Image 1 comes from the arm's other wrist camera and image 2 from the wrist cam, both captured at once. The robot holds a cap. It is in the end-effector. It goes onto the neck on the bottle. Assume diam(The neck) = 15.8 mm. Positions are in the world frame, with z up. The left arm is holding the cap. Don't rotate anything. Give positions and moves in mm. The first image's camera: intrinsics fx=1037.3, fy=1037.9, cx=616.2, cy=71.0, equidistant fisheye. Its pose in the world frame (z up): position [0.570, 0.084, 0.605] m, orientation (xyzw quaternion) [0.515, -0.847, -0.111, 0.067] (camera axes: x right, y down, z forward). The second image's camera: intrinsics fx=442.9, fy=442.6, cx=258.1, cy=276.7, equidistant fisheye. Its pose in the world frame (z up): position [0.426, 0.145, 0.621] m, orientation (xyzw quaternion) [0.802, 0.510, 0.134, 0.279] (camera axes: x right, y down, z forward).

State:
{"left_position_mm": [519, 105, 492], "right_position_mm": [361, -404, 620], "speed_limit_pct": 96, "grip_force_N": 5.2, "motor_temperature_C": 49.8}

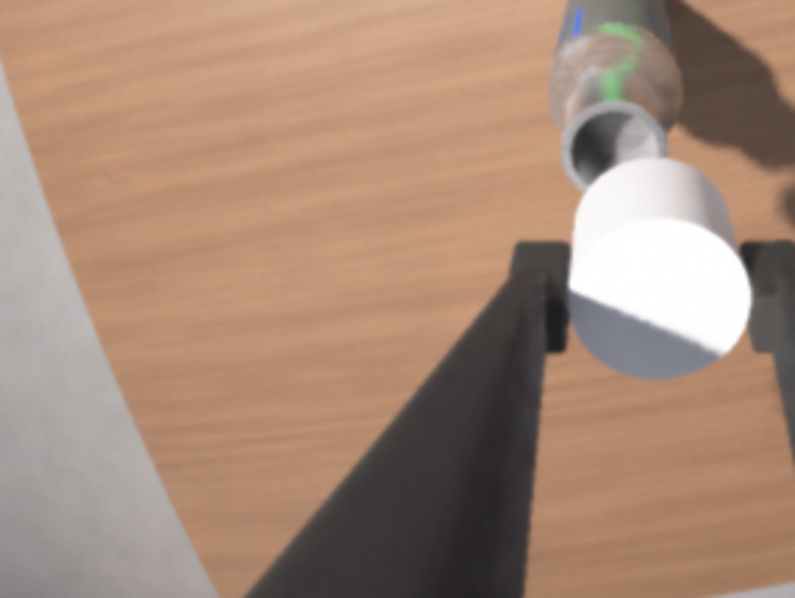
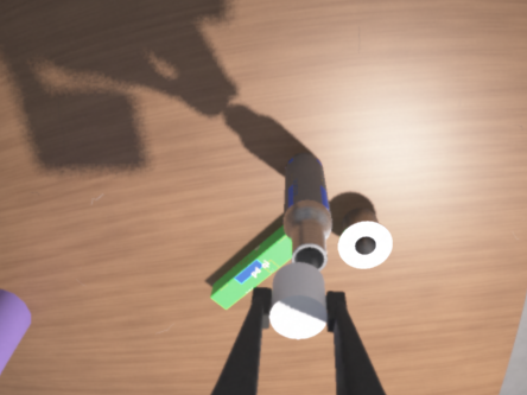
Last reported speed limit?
96%

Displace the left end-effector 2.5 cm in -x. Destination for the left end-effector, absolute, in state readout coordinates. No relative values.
[494, 105, 492]

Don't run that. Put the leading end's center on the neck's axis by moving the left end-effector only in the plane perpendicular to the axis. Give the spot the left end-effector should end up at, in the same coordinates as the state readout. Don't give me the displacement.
[524, 108, 492]
